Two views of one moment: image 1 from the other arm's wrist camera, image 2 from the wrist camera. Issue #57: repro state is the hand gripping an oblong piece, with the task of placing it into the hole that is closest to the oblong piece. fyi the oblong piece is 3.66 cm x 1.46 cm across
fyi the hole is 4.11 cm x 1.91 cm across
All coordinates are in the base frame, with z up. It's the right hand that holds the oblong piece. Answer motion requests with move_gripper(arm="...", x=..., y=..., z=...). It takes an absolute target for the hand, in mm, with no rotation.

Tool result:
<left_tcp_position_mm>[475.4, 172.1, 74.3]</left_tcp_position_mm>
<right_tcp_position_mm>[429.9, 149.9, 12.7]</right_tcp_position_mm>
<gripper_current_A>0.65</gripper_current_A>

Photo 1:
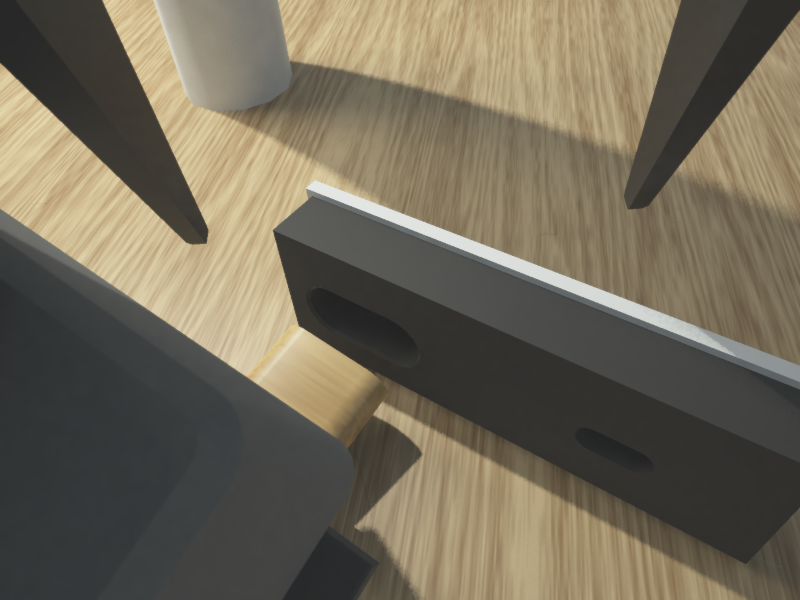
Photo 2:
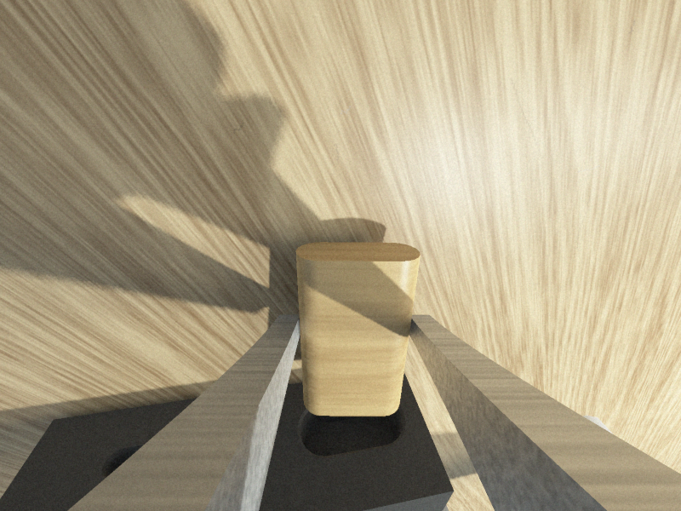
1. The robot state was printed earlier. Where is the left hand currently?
[475.4, 172.1, 74.3]

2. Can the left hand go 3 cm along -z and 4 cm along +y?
move_gripper(arm="left", x=475.4, y=212.1, z=44.3)

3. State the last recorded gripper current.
0.65 A
